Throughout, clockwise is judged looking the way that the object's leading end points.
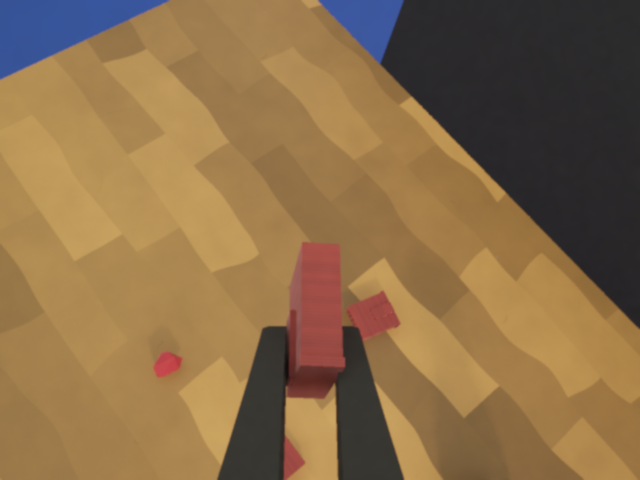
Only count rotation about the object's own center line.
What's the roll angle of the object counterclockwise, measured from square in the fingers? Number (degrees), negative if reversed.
-8
